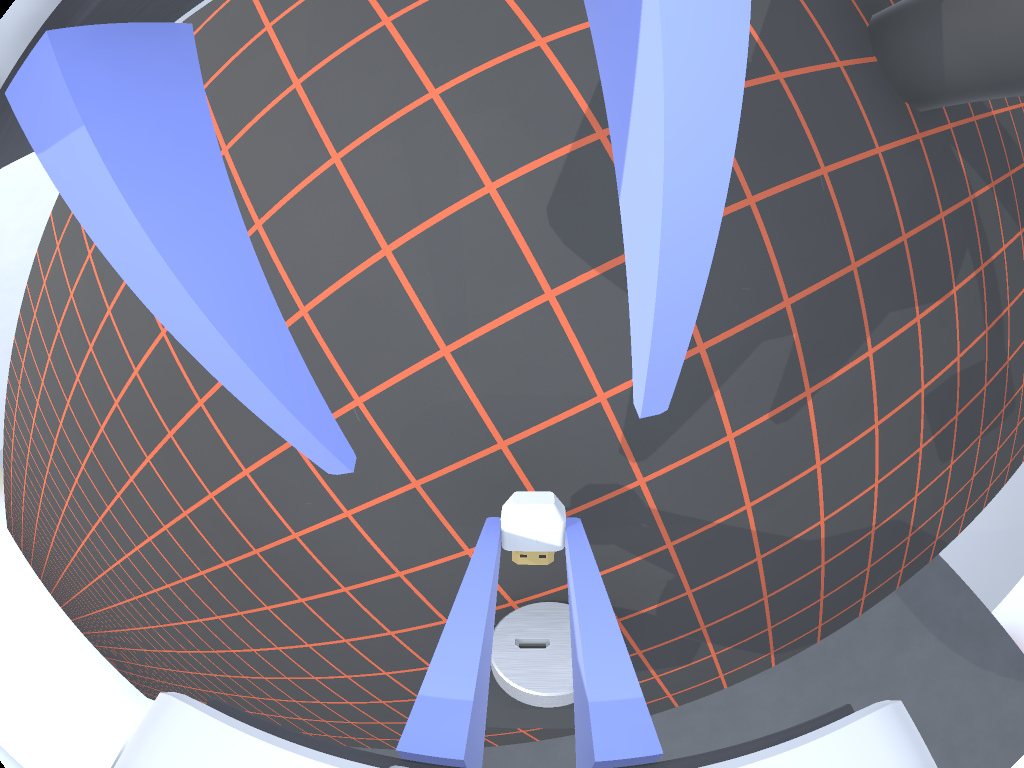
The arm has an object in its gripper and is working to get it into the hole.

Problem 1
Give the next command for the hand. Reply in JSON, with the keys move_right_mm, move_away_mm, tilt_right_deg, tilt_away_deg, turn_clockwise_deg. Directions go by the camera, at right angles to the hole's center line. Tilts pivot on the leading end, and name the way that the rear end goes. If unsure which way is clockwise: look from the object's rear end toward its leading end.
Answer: {"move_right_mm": 0.3, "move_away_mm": -0.1, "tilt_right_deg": 0, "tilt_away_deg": 0, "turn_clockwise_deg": 0}
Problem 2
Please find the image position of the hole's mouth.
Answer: (532,643)
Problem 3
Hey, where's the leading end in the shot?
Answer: (533,560)
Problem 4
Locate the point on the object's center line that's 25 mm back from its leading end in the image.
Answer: (533,502)
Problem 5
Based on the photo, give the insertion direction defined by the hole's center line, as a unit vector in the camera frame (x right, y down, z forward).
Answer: [0.01, 0.94, 0.34]
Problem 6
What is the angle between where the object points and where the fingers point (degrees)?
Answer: 89 degrees
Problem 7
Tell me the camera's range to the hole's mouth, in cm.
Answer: 17.8 cm
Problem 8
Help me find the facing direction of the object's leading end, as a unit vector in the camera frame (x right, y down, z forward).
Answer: [0.01, 0.94, 0.34]
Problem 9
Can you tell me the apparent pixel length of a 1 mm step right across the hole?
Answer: 2.4
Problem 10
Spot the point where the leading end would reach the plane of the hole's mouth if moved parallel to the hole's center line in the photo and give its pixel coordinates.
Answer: (531,643)
